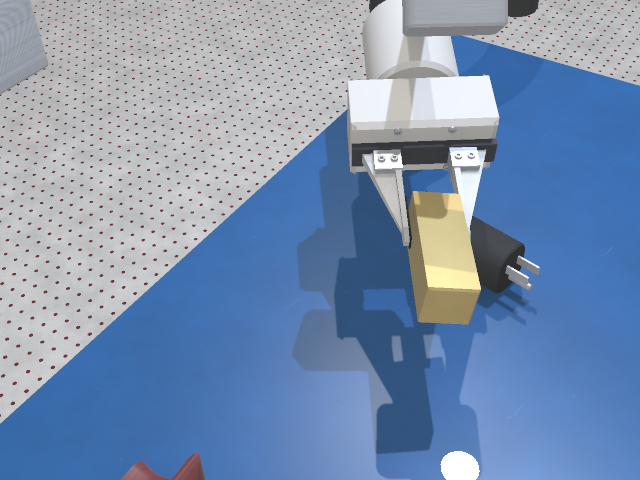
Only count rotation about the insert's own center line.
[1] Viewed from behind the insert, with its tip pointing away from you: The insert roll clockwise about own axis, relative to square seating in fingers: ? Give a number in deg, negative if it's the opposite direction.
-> -7

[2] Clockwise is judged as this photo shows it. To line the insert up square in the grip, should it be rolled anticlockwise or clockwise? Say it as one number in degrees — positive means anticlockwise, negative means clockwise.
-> 7
